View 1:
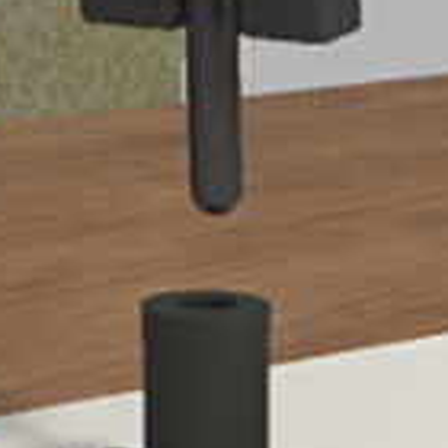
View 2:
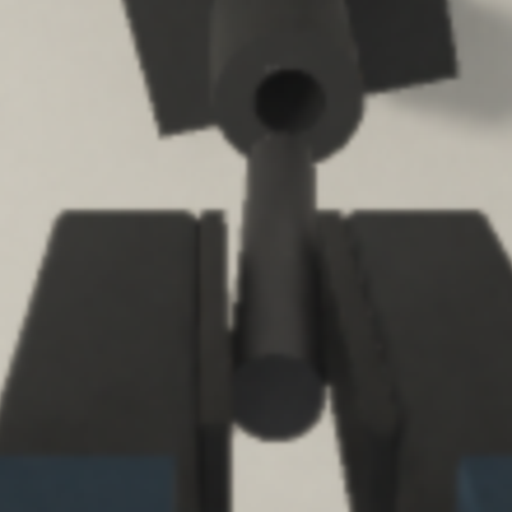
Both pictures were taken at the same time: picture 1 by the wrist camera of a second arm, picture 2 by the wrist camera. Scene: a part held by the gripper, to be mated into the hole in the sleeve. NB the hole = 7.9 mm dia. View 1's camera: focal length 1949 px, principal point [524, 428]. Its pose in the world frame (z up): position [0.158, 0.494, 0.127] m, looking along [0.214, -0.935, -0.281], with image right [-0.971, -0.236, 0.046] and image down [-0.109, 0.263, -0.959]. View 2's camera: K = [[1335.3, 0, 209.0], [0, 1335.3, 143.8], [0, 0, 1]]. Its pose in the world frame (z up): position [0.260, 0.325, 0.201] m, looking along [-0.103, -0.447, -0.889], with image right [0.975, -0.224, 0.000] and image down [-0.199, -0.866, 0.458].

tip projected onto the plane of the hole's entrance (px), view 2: [275, 104]
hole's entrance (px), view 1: [206, 303]
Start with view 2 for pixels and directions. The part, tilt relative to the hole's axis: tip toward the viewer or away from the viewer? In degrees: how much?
away, 8°
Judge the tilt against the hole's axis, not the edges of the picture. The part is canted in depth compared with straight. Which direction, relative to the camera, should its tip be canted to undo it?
Toward the camera
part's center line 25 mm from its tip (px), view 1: [211, 21]
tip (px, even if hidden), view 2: [281, 155]
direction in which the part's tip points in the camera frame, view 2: [0.06, -0.33, 0.94]
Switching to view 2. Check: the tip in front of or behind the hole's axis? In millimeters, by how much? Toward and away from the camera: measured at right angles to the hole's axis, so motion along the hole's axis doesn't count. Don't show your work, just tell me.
behind, 0.2 mm
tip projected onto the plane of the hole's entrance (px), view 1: [217, 304]
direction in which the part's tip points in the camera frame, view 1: [-0.04, 0.91, 0.42]
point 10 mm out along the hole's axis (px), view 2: [294, 143]
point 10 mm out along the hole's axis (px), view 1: [206, 227]
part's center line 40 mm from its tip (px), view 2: [277, 340]
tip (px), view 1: [217, 214]
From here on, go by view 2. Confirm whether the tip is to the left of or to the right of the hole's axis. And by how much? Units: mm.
left, 1.5 mm
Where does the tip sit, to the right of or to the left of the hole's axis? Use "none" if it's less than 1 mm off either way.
left
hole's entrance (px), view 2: [289, 102]
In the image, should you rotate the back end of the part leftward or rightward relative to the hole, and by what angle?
Rightward, 2°
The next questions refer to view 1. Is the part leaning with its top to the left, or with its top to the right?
Top to the left
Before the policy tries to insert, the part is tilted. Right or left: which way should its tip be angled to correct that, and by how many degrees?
Left, 2 degrees
